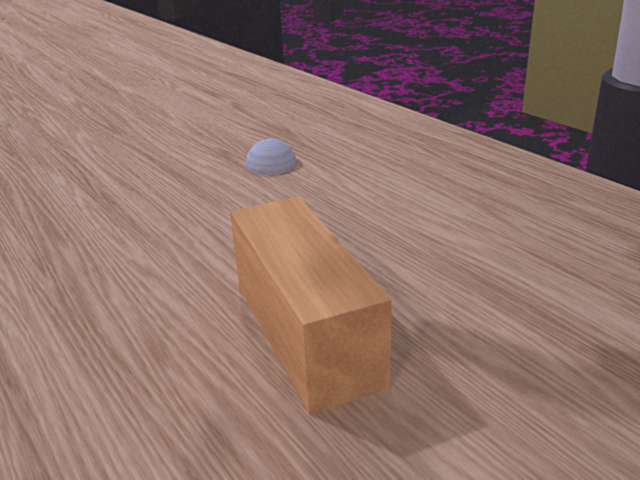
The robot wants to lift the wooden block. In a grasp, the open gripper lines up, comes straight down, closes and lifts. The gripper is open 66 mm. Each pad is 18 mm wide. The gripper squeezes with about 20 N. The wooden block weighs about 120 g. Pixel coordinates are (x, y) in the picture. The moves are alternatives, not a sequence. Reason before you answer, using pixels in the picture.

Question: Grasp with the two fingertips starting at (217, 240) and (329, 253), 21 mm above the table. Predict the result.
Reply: Way in: clear.
The fingers overlap it by 27 mm from their tips.
They meet a corner or a slope.
That's too steep for friction to hold.
Answer: It slips out as the fingers close.

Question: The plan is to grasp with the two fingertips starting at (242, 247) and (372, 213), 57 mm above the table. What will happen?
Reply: Way in: clear.
Between the pads: nothing. They close 9 mm short of it.
Answer: The fingers miss it, and close on air.
